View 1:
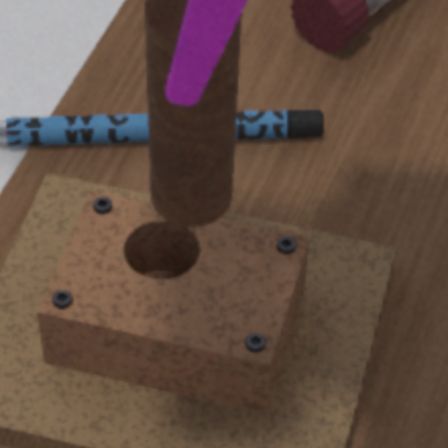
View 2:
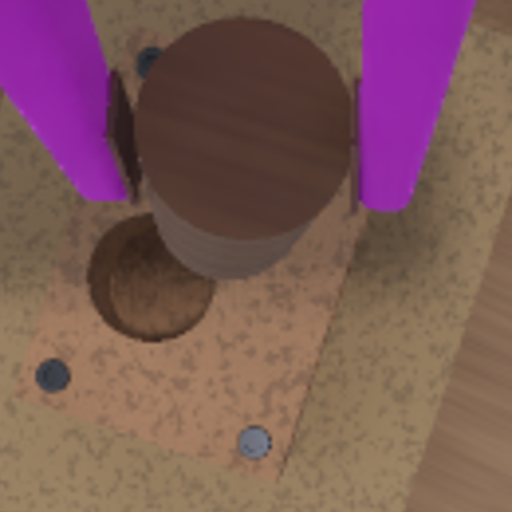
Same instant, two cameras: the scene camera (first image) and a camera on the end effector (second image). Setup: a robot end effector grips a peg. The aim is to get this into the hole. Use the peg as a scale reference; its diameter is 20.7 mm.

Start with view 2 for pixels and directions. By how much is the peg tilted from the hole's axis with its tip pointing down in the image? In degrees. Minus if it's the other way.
0.1

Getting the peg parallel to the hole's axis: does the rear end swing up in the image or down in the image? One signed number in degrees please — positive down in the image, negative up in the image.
0.1

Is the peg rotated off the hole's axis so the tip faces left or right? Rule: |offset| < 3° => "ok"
left

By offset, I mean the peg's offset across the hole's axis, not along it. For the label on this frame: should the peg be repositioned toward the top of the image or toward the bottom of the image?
Bottom
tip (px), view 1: (191, 193)
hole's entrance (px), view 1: (161, 249)
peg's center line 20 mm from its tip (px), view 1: (191, 144)
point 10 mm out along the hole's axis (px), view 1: (161, 226)
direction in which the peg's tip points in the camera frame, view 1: [-0.05, 0.49, 0.87]
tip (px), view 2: (228, 205)
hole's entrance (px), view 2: (151, 277)
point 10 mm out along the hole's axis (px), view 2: (142, 274)
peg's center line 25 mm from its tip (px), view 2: (233, 183)
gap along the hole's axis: 41.1 mm
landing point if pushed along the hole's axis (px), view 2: (250, 232)
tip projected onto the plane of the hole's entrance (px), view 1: (191, 294)
